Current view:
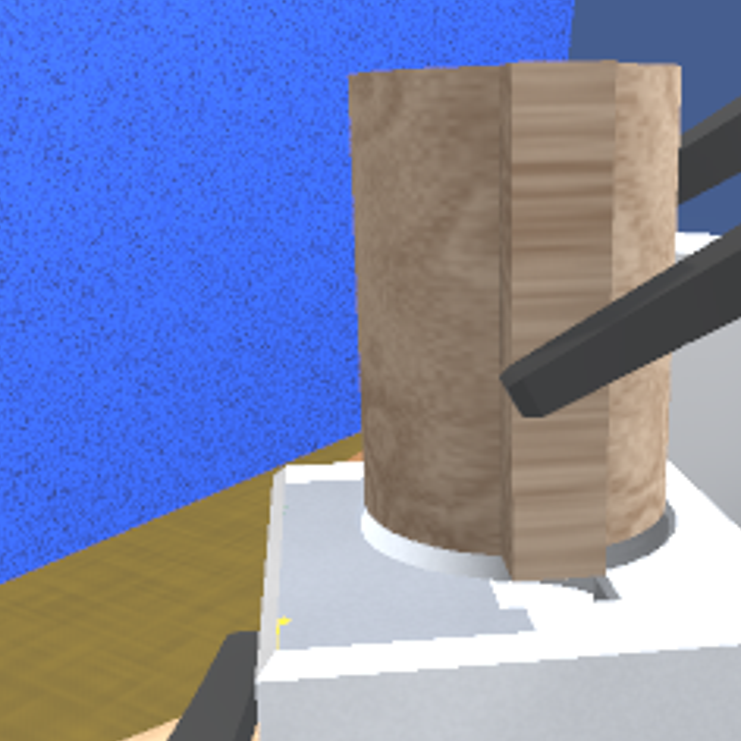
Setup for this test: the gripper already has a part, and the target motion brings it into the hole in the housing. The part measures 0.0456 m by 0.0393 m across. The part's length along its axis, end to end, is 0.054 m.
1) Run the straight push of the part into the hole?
Yes. It's lined up and straight, so slide it straight in.
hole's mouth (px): (513, 511)
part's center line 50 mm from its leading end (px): (512, 103)
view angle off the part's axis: 69 degrees
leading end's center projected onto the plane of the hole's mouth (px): (513, 511)
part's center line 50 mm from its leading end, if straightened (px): (512, 103)
